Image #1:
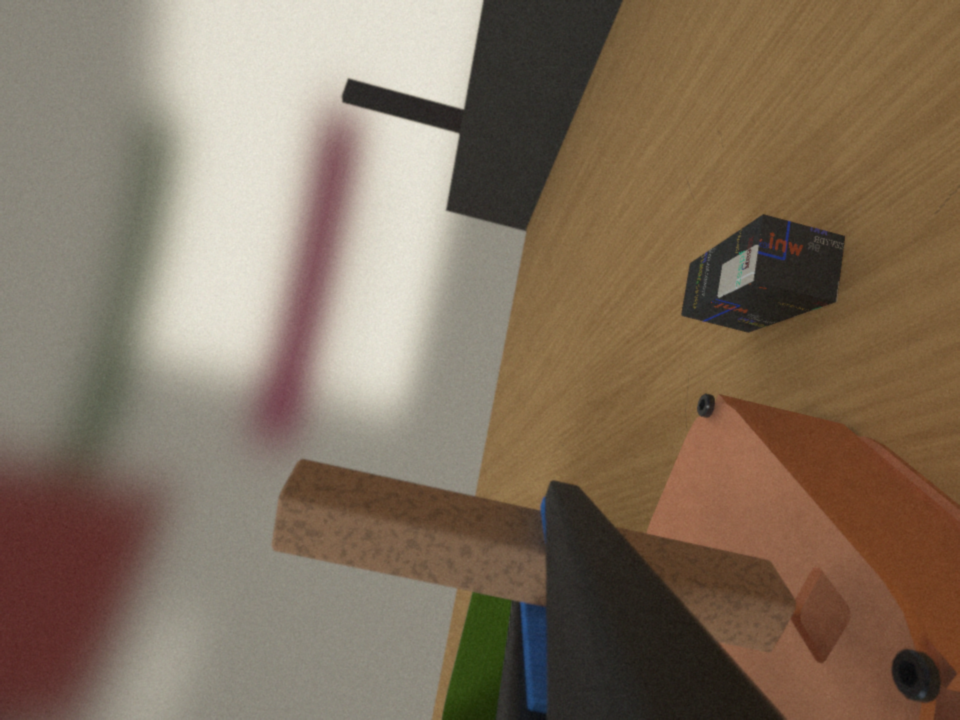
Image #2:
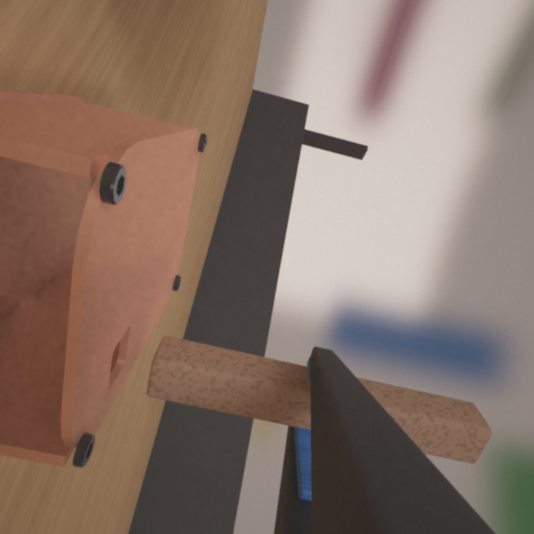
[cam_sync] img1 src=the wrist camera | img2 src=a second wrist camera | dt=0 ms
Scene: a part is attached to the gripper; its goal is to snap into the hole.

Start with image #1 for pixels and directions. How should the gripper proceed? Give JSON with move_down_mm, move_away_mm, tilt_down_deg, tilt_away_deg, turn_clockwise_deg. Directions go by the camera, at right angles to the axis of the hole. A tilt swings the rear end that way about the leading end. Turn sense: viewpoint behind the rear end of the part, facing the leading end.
{"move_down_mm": -0.3, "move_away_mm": 0.0, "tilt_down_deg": 0, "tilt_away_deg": 0, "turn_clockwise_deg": 0}
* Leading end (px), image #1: [771, 605]
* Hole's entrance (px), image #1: [818, 613]
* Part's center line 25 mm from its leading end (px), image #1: [636, 576]
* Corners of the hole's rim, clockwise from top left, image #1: [815, 562], [854, 613], [820, 668], [787, 613]
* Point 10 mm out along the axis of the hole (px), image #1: [765, 602]
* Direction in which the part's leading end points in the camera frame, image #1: [0.97, 0.23, 0.08]
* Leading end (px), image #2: [155, 364]
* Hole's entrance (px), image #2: [119, 357]
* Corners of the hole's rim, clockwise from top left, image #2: [130, 323], [125, 363], [107, 394], [113, 350]
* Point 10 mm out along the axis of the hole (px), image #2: [159, 366]
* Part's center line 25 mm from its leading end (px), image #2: [252, 385]
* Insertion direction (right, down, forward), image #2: [-0.97, -0.23, -0.08]
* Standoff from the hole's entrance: 0.89 cm
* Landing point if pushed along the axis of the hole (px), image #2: [119, 357]
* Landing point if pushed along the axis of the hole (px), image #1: [818, 615]
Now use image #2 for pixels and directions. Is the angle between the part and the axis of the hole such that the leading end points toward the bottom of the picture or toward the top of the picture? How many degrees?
0°
